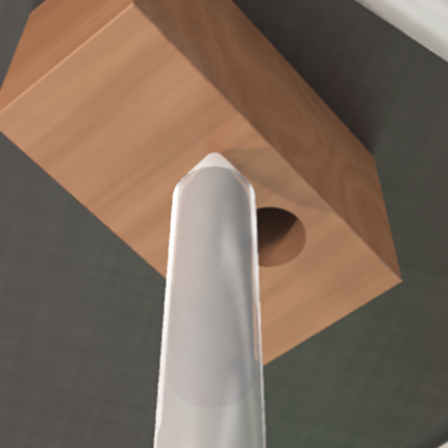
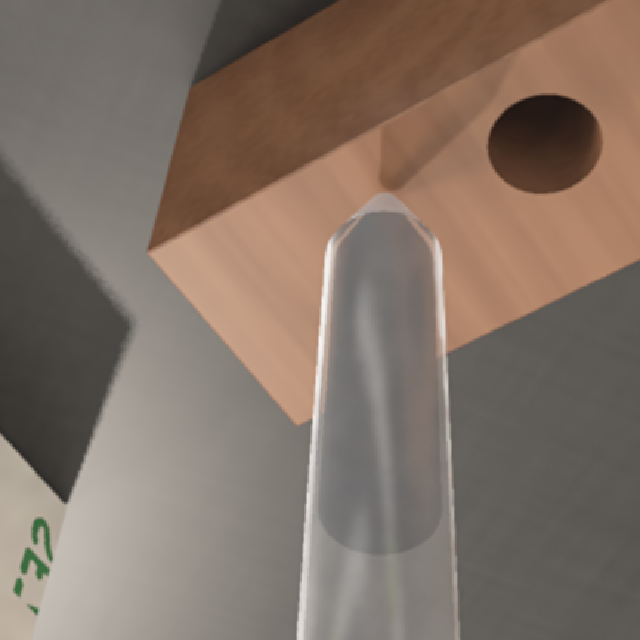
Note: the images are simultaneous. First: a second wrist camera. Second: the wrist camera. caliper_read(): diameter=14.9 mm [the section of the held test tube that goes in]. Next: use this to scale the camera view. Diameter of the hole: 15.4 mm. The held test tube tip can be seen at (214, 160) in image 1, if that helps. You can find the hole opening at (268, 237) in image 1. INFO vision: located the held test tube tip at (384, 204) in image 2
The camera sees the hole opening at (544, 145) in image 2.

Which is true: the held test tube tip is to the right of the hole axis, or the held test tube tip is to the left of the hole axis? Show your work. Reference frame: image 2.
Tip at (384, 204), hole at (544, 145)
Gap along the axis ≈ 2.3 mm
Pushed straight in, it lands at (384, 195)
Its miss has a component of 163.2 px to the left
Scale that way ≈ 7.41 px/mm
Offset = 163.2 / 7.41 = 22.0 mm
So: Left
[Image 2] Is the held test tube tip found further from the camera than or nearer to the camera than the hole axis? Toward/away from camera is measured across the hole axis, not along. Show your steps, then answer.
Image 2: tip at (384, 204), hole at (544, 145)
Image 1: tip at (214, 160), hole at (268, 237)
Let g be the gap along the axis, d the offset away from image 2's camera, and s the offset to the right in image 2
s ≈ -22.0 mm
In image 2 it looks 4.1 mm out along the axis: 0.51 g + 0.86 d + 0.1 s = 4.1
In image 1 it looks -9.5 mm across the axis (right is positive): -0.99 d + 0.16 s = -9.5
Solving: g = 2.2 mm, d = 6.0 mm
So: Further
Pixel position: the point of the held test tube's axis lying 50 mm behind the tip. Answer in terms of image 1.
(211, 339)
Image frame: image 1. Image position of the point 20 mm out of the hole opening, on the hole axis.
(272, 301)
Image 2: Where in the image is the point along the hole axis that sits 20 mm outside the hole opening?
(558, 227)
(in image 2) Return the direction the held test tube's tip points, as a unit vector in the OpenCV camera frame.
[0.00, -0.54, 0.84]
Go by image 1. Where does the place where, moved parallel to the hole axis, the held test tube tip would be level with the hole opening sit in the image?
(214, 154)
